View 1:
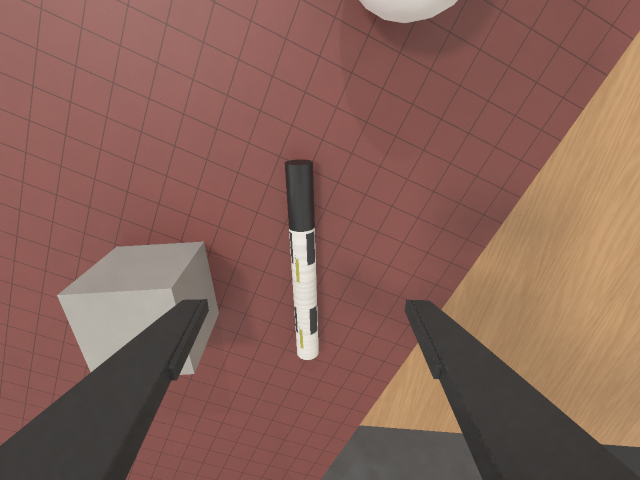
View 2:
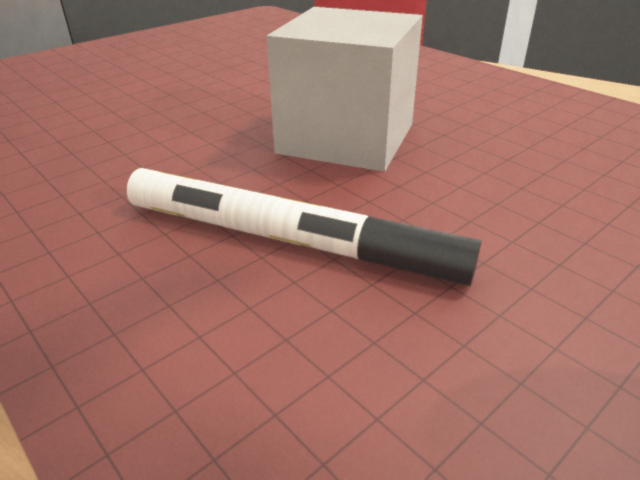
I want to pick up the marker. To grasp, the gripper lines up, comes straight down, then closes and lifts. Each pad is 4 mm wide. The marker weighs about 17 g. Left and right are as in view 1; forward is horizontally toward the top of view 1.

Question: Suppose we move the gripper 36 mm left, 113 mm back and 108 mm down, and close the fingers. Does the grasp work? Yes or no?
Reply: No

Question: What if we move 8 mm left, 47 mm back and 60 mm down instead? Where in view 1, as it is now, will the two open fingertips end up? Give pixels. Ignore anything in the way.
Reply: (235, 312) and (351, 312)

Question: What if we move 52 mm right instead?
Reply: (376, 301) and (567, 302)

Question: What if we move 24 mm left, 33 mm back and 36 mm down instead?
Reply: (185, 319) and (322, 319)

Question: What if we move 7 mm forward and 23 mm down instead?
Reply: (223, 250) and (390, 252)

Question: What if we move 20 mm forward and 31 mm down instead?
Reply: (224, 210) and (389, 212)

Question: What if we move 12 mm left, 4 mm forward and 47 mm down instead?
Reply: (208, 233) and (349, 235)

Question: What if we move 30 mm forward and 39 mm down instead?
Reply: (226, 176) and (386, 179)

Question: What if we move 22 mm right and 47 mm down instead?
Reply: (289, 240) and (427, 241)
